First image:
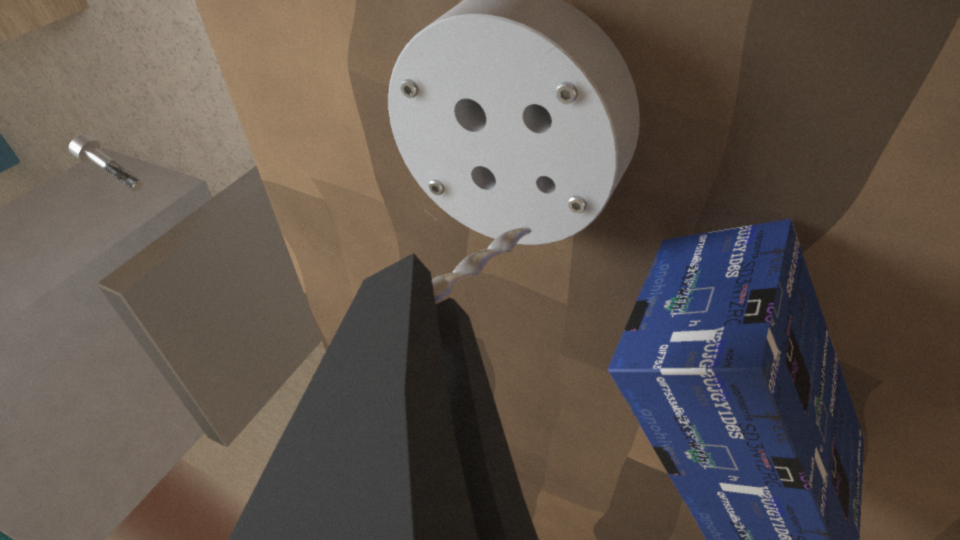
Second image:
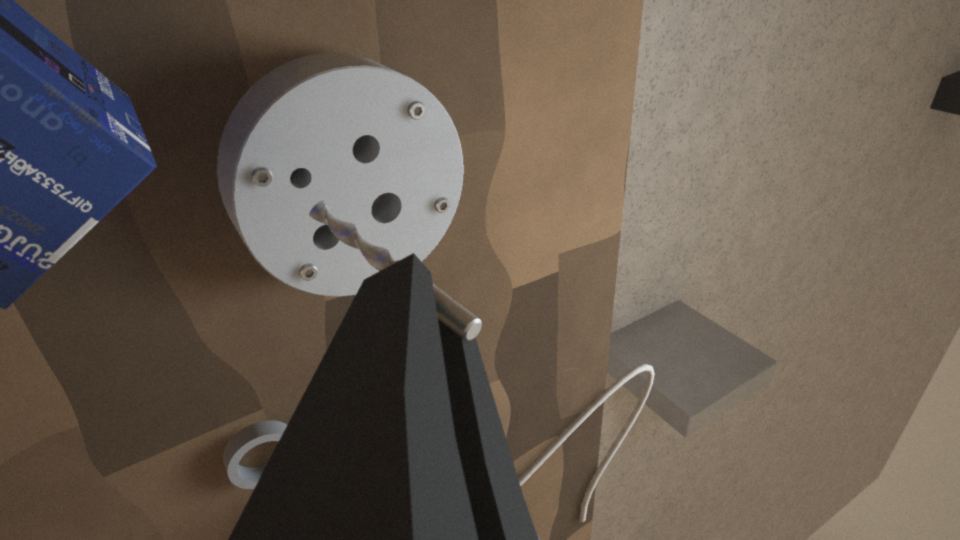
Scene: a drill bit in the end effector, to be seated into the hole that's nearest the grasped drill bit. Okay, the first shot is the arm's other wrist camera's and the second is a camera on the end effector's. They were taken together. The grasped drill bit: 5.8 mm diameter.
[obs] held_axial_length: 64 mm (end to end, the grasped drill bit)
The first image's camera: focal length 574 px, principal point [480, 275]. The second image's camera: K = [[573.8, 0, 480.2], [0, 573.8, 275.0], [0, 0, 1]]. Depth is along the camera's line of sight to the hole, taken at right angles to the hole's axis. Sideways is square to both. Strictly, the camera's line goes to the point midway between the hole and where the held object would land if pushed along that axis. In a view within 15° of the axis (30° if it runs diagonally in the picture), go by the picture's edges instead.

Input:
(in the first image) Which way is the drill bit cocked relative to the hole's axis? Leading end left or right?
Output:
right
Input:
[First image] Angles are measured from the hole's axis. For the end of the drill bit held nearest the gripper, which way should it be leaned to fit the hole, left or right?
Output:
right
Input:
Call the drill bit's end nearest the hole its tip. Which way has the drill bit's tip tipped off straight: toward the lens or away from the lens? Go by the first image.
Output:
Away from the lens, by 2°.
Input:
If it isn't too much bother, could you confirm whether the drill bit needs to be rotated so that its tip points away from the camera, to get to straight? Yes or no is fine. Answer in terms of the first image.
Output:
No
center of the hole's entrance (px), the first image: [545, 184]
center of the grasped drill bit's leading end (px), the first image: [524, 230]
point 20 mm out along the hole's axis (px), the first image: [520, 220]
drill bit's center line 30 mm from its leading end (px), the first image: [456, 276]
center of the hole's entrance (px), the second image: [300, 178]
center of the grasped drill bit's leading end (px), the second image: [316, 208]
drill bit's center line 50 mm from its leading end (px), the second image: [433, 299]
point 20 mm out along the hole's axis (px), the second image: [322, 201]
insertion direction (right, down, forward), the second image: [-0.53, -0.45, 0.71]
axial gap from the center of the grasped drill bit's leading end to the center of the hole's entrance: 23.6 mm
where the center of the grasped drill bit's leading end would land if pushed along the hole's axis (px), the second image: [291, 180]
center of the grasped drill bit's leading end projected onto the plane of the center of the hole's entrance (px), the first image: [554, 187]
